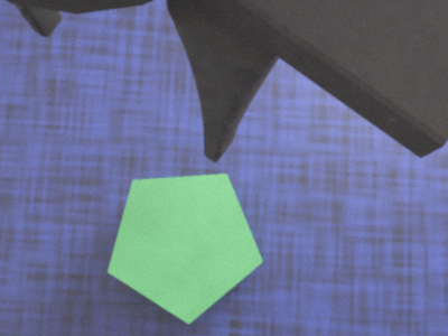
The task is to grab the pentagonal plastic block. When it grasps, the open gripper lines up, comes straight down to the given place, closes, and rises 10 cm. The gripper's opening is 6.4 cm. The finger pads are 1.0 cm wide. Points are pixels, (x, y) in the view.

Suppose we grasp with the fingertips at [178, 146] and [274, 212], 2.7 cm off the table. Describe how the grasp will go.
It slips out as the fingers close.
